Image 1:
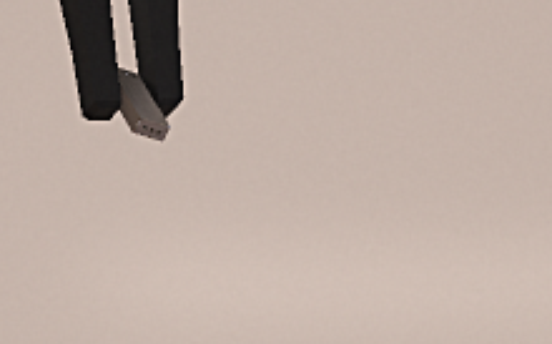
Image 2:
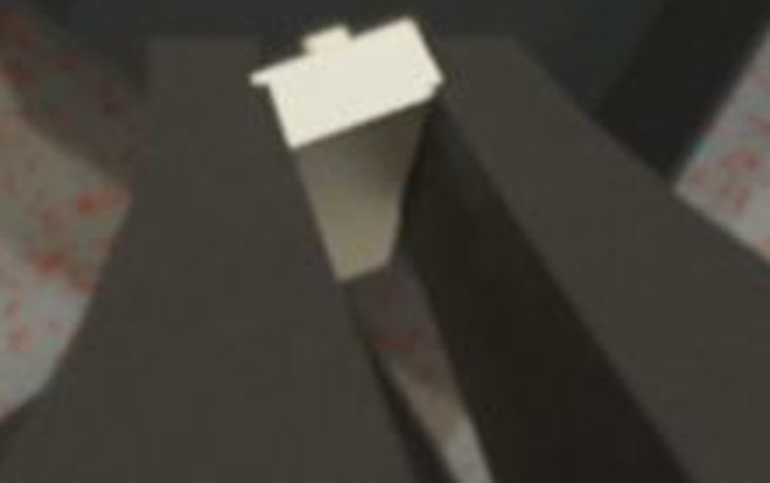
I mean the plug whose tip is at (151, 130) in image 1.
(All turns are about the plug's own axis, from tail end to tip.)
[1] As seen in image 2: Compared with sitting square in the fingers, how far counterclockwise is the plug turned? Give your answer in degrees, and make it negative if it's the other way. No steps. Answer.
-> 21
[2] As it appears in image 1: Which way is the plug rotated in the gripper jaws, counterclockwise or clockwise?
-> Clockwise
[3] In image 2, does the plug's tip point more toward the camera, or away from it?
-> Away
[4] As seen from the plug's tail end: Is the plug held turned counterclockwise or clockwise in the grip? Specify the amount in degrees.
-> Counterclockwise, 21°
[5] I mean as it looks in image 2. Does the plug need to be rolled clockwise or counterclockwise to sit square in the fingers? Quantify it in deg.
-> Clockwise, 21°
